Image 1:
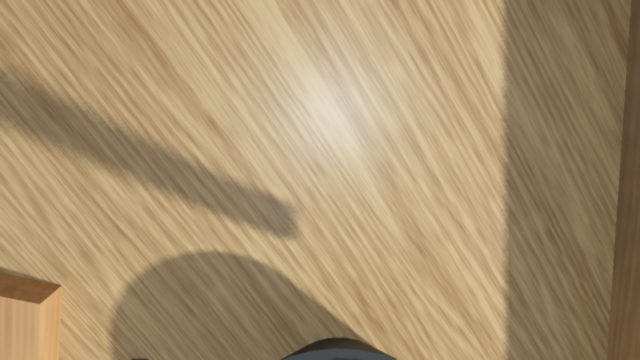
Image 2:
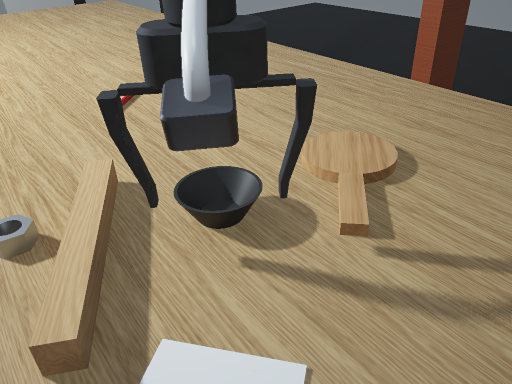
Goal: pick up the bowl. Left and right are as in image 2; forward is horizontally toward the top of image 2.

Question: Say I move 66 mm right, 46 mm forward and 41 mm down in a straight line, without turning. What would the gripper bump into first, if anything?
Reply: The bowl
